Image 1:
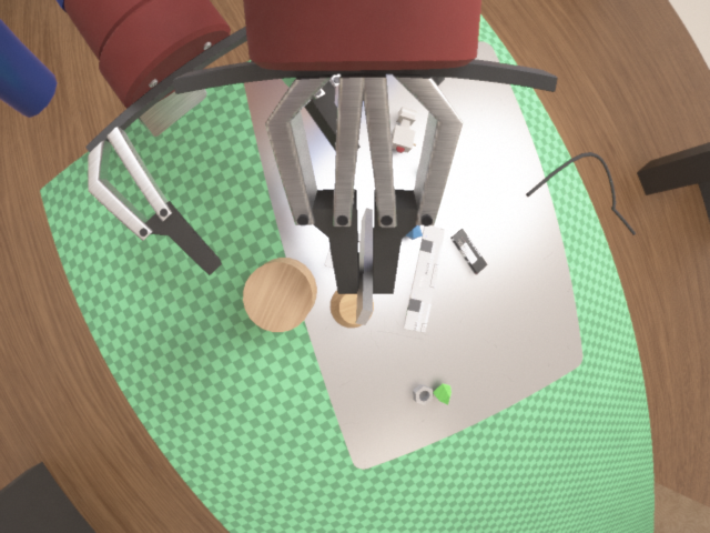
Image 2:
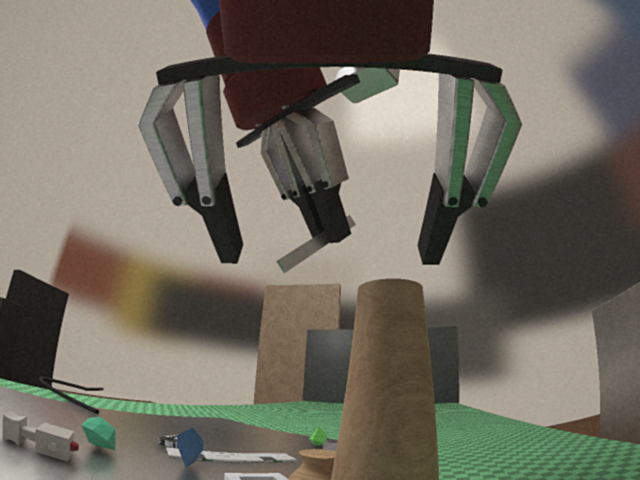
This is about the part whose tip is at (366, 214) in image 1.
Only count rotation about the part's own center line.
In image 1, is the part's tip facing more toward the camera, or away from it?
Away
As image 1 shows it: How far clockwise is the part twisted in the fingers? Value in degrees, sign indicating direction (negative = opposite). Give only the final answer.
18.2
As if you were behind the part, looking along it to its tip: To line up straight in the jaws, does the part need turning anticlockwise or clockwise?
Anticlockwise
